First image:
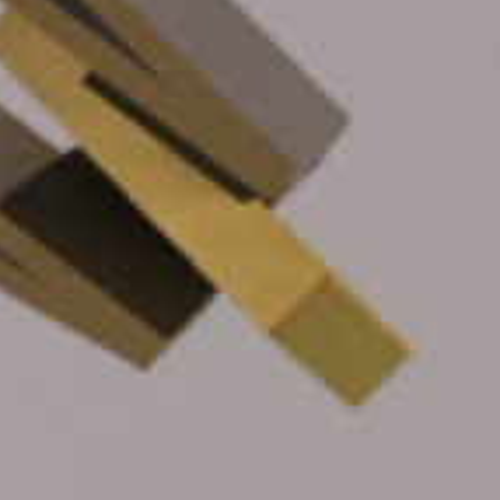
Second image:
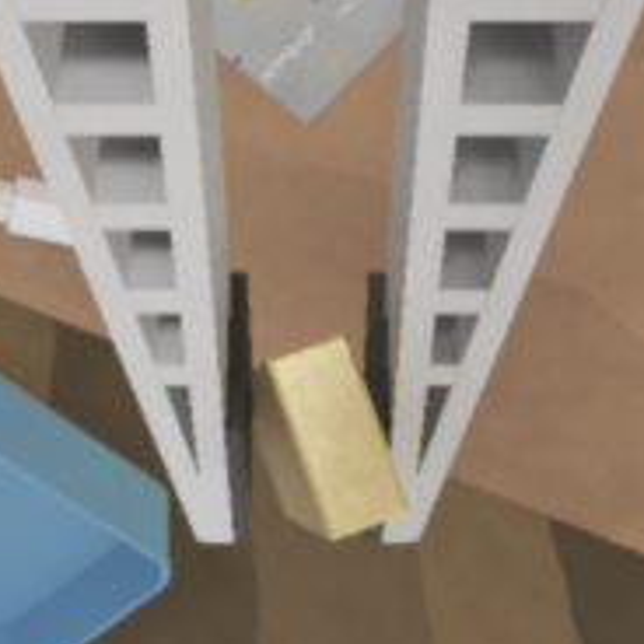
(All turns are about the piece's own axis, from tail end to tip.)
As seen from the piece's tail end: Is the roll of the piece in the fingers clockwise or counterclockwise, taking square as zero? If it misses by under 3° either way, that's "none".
Counterclockwise

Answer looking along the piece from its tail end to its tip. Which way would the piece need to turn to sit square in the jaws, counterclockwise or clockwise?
Clockwise

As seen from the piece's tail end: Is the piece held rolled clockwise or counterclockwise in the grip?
Counterclockwise

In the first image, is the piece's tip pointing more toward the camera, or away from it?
Toward

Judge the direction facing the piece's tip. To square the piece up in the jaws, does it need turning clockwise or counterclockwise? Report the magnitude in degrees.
Counterclockwise, 20°
